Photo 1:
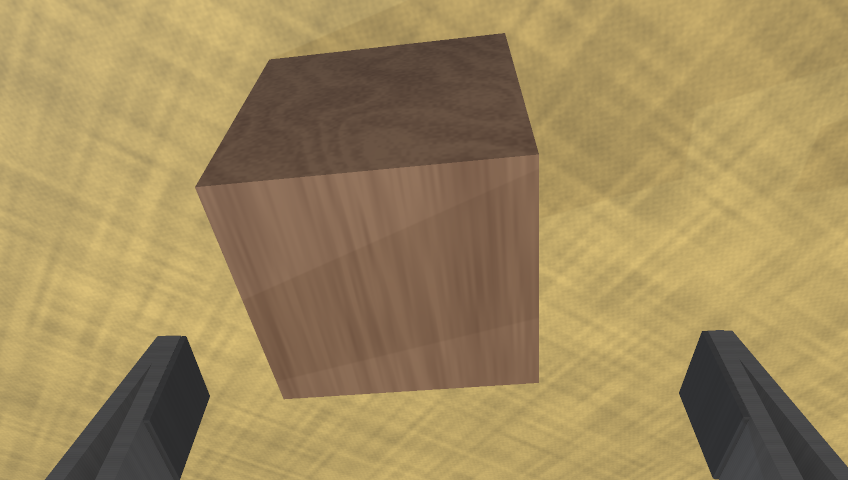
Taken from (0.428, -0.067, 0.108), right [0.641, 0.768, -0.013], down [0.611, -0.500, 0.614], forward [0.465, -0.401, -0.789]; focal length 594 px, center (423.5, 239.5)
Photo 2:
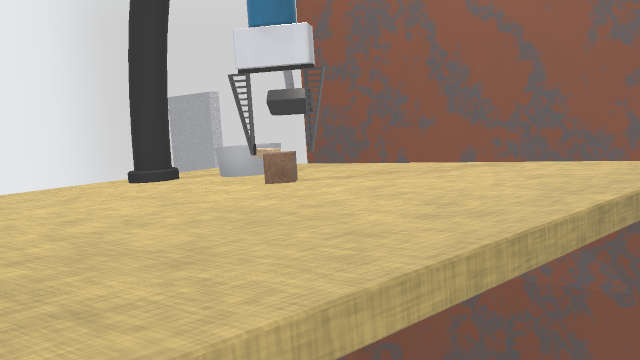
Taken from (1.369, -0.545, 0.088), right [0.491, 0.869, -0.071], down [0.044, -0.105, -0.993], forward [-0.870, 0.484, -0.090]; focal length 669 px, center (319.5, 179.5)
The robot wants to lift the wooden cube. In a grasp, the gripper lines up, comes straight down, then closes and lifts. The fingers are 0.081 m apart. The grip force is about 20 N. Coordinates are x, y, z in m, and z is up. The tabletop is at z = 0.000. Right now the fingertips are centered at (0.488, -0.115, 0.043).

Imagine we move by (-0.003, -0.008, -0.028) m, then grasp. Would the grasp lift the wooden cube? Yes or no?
Yes

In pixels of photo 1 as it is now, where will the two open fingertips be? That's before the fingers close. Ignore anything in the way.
(204, 270) and (597, 265)

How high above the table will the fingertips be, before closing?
0.015 m
